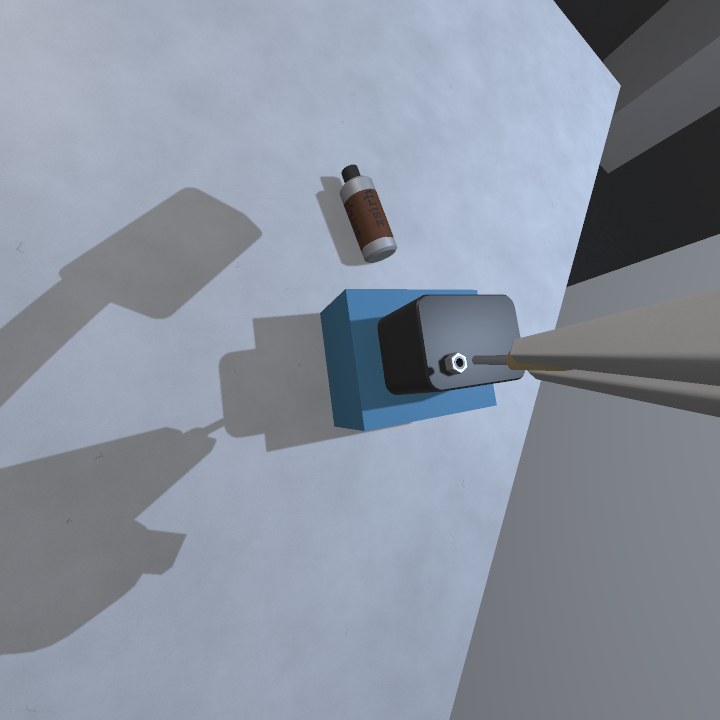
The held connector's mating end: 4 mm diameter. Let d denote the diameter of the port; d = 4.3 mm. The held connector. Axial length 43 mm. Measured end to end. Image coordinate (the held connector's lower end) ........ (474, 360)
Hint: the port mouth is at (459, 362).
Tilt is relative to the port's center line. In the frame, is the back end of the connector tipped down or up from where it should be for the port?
down
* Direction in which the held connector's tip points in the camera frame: [-0.55, 0.00, 0.83]

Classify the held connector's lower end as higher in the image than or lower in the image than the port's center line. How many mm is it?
0.0 mm
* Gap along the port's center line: 9.4 mm
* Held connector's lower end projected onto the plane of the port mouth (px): (459, 362)

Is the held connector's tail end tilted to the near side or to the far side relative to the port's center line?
Far side

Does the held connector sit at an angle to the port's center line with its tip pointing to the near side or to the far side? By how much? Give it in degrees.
8° to the near side
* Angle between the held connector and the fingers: 0°
